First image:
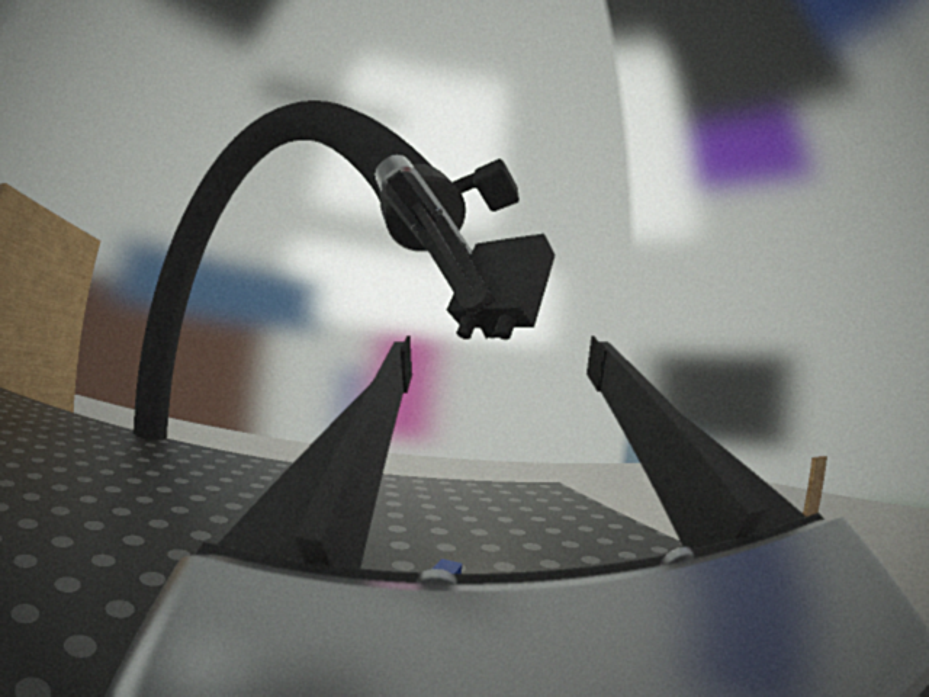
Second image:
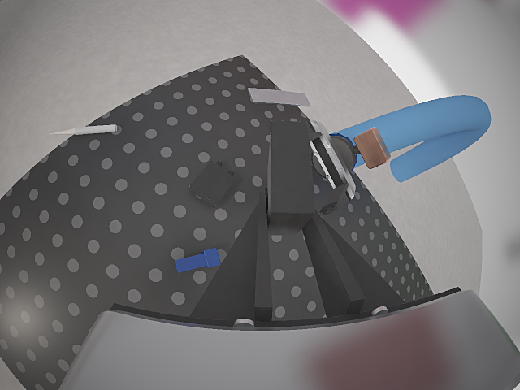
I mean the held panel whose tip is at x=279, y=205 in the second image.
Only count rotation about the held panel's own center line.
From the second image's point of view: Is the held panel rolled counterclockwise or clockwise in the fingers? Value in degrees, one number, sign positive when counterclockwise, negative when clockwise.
-1
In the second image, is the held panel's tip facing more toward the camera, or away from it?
Away
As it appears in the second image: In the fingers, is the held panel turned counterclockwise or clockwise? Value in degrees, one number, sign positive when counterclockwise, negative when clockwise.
-1
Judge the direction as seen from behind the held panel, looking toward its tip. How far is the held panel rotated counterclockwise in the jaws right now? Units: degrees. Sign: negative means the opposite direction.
-1
